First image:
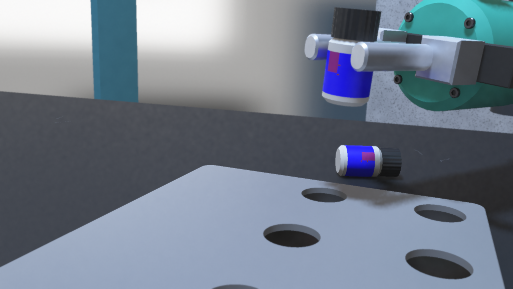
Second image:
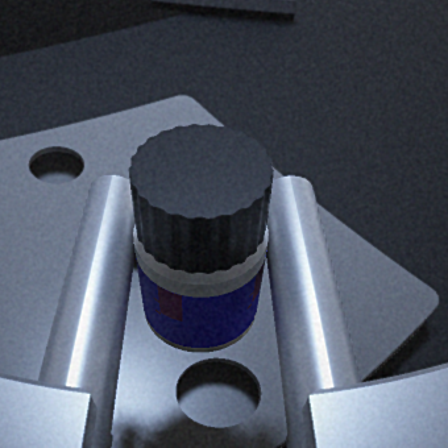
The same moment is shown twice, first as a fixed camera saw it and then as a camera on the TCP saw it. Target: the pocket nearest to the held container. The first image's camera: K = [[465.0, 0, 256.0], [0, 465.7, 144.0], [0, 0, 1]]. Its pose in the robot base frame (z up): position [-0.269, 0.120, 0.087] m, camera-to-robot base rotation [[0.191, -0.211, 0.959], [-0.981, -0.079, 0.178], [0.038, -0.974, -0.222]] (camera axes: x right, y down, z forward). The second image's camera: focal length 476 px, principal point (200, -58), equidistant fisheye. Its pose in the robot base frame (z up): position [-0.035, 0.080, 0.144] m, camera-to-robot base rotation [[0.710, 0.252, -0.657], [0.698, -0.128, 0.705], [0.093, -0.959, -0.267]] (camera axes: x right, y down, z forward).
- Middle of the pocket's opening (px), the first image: (324, 194)
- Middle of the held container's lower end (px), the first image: (344, 102)
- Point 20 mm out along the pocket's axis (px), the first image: (327, 153)
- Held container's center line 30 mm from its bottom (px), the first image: (354, 32)
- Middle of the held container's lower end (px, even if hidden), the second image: (200, 311)
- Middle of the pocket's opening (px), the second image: (218, 391)
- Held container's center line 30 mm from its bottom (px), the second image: (200, 211)
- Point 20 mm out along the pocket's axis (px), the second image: (229, 364)
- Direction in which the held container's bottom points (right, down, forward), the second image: [0.00, 0.96, 0.26]
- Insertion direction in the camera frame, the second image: [-0.09, 0.96, 0.27]
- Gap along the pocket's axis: 45.4 mm
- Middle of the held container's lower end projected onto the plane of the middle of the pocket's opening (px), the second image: (183, 390)
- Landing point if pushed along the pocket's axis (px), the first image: (336, 200)
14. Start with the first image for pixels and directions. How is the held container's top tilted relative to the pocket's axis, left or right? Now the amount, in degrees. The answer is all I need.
Right, 3°
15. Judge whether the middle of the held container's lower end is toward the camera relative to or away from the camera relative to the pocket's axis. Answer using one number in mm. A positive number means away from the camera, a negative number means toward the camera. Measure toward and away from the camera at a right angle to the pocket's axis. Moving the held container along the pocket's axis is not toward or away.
-6.6
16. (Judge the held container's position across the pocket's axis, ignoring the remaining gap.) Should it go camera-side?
No.
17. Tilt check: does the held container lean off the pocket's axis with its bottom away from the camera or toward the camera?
Away
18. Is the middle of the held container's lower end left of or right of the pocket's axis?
Right
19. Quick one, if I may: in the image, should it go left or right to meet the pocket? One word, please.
left
